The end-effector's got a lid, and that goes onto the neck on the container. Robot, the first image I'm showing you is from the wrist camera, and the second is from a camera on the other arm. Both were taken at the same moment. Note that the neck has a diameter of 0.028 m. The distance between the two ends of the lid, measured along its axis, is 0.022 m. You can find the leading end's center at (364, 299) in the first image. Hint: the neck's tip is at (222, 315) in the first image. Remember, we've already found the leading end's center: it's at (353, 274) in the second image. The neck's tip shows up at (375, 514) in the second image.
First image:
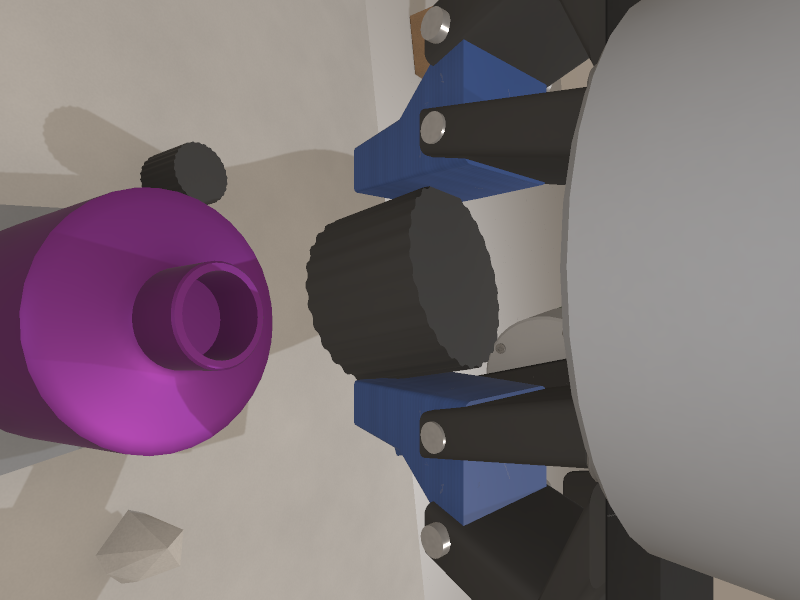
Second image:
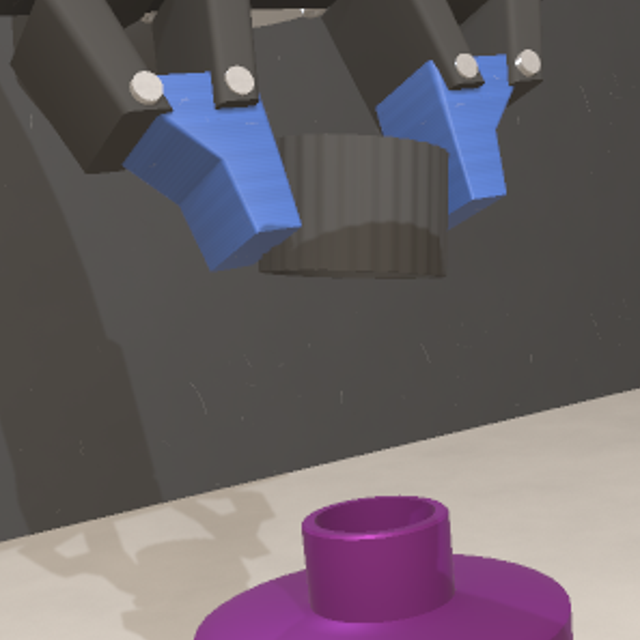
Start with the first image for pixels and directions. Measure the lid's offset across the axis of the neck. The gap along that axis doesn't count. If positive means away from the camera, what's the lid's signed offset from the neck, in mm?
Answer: -0.9 mm
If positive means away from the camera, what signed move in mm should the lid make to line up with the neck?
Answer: +0.9 mm
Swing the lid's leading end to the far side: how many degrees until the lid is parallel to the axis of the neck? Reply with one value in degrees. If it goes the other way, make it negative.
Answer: -1
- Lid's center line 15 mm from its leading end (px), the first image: (427, 283)
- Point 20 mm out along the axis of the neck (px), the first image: (279, 310)
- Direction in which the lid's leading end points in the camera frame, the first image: [-0.82, 0.20, 0.53]
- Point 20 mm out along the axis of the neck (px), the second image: (365, 411)
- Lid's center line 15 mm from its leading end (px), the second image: (354, 190)
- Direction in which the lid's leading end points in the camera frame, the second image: [-0.02, 0.99, 0.12]
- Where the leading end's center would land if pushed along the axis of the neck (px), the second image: (376, 512)
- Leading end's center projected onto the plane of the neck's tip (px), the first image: (219, 312)
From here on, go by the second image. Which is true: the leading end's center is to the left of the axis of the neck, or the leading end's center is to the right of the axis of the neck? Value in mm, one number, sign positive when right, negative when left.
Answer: 0.2
